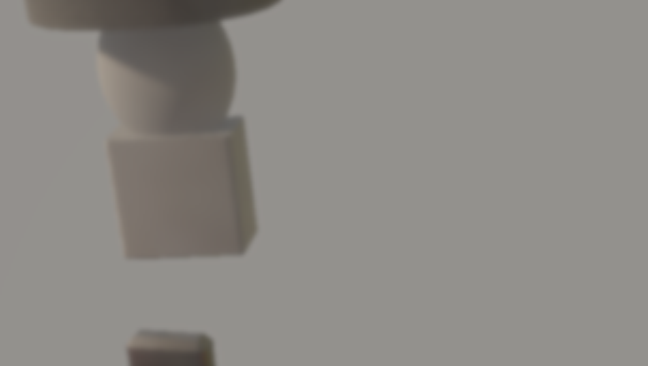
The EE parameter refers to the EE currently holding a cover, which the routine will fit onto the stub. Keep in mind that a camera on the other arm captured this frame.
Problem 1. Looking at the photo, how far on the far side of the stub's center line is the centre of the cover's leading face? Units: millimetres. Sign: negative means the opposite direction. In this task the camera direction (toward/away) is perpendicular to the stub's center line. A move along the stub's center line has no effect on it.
6.8
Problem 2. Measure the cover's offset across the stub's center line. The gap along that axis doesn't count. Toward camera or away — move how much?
6.8 mm toward the camera.
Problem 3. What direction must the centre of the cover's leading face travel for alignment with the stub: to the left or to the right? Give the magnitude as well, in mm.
left, 3.2 mm
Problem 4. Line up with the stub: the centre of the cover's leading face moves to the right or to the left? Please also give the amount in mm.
left, 3.2 mm
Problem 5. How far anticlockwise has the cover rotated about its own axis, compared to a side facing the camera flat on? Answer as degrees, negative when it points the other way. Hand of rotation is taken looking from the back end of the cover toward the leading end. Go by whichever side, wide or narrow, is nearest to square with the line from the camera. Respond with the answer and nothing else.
-15
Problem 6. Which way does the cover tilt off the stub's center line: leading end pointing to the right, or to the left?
right
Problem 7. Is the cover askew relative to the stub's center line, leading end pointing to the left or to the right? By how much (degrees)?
right, 2°
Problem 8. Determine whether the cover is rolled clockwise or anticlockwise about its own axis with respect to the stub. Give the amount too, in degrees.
anticlockwise, 8°
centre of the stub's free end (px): (168, 334)
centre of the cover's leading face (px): (192, 246)
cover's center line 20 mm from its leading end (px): (163, 44)
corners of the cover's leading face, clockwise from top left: (141, 236), (259, 232), (245, 256), (122, 260)
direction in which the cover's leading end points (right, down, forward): [0.06, 0.90, 0.44]
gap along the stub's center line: 6.5 mm
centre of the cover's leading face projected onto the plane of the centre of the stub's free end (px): (198, 306)
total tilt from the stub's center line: 2°
